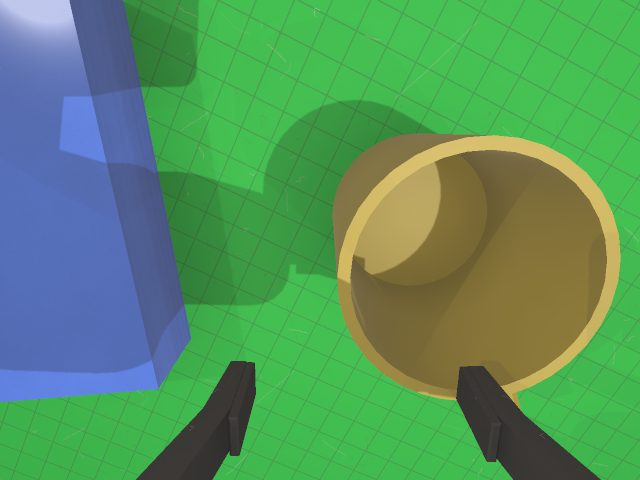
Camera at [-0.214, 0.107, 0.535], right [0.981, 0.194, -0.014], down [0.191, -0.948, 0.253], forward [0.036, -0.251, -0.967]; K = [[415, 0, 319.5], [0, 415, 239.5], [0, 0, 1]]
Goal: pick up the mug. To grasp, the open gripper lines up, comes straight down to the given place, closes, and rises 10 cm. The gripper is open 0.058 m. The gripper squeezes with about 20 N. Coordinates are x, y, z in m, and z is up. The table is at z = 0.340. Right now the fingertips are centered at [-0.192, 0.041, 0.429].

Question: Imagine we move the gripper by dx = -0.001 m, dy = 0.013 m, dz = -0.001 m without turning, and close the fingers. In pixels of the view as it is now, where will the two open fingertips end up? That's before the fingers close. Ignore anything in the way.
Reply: [260, 334] and [465, 338]

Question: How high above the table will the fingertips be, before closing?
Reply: 0.087 m

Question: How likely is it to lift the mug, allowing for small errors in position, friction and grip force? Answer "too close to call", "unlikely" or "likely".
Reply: too close to call

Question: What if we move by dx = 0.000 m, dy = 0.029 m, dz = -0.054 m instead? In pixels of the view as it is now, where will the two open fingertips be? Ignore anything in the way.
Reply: [289, 236] and [436, 239]

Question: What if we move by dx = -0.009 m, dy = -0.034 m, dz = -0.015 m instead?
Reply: [221, 433] and [390, 437]

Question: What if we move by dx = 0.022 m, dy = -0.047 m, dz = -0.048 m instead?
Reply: [307, 417] and [442, 420]

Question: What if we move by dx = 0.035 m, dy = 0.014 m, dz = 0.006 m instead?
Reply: [390, 368] and [607, 373]

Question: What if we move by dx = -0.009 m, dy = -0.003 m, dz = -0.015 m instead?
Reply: [234, 355] and [413, 359]

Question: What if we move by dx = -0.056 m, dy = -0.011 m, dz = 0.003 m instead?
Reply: [52, 382] and [257, 387]
